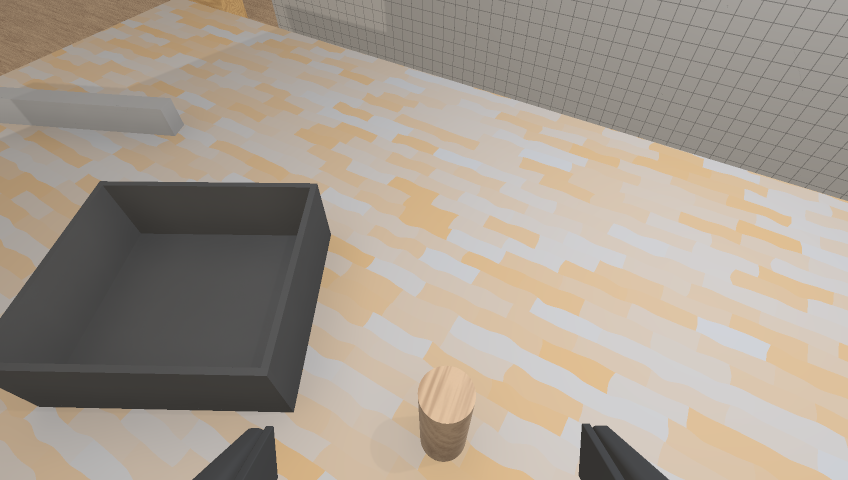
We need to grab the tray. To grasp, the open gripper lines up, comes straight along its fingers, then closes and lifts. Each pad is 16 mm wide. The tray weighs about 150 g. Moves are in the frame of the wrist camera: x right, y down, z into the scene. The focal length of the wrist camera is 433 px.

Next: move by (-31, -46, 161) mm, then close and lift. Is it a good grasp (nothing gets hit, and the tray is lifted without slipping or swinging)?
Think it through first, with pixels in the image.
Open fingertips: (314, 257) and (441, 256)
Their height above the table: 32 mm
Way in: a finger hits the tray at (289, 288).
Answer: No

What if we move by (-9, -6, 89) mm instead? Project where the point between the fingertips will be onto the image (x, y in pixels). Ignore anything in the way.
(407, 347)

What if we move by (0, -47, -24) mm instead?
(428, 288)

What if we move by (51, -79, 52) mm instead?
(556, 183)

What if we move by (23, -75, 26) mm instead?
(498, 183)
